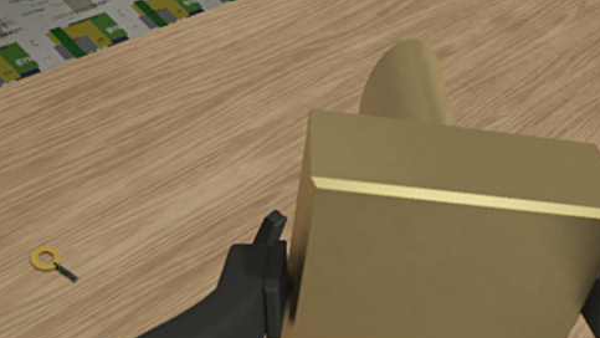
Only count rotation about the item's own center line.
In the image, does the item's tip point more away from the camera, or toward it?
Away
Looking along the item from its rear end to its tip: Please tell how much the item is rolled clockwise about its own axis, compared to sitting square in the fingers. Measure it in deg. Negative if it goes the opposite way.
9
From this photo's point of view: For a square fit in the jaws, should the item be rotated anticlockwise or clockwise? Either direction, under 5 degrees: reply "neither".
Anticlockwise
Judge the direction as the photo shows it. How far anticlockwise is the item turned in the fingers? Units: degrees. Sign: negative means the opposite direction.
-9
